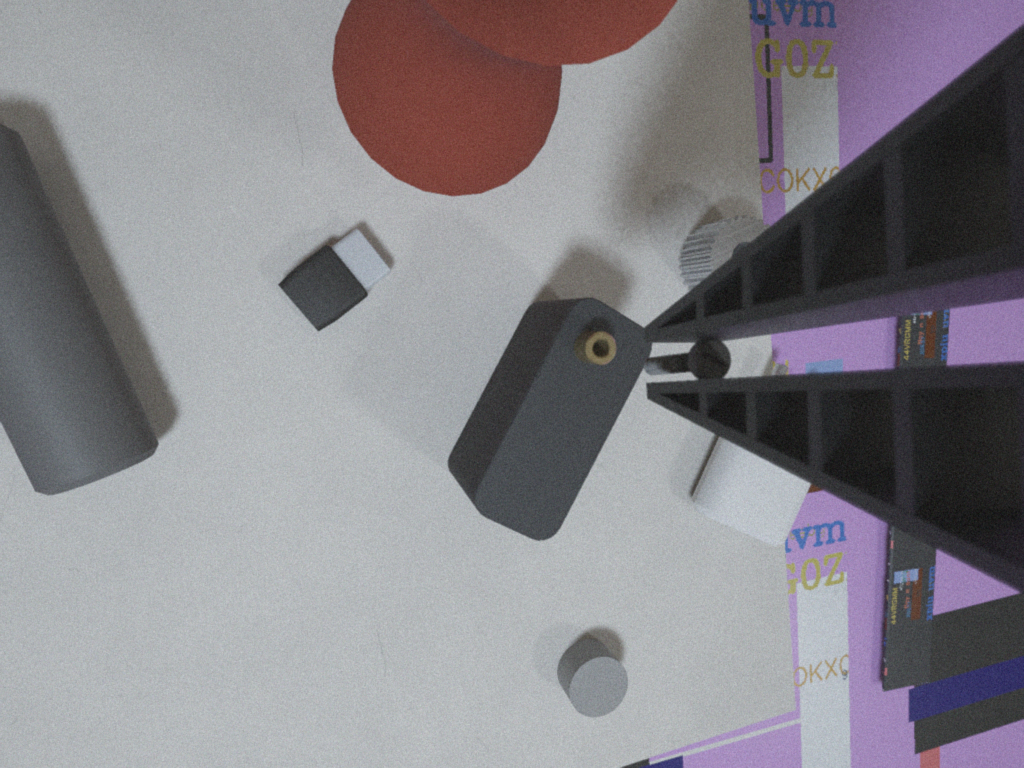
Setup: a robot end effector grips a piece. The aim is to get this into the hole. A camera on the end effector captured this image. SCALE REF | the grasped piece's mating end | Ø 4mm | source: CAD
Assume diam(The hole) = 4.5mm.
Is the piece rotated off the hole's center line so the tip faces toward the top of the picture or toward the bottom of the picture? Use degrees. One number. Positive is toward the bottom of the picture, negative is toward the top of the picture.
+7

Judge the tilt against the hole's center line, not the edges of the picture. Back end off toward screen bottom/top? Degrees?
Toward screen top, 7°

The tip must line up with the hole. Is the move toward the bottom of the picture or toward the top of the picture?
up

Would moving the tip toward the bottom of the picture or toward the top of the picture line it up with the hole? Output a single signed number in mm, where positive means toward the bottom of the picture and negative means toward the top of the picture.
-3

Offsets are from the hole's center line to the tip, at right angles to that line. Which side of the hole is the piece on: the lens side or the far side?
the far side

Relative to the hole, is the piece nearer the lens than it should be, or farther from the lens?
Farther
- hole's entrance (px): (601, 348)
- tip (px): (651, 366)
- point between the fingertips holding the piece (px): (680, 362)
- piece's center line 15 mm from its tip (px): (688, 362)
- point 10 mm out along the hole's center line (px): (618, 350)
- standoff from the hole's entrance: 23 mm
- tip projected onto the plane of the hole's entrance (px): (608, 359)
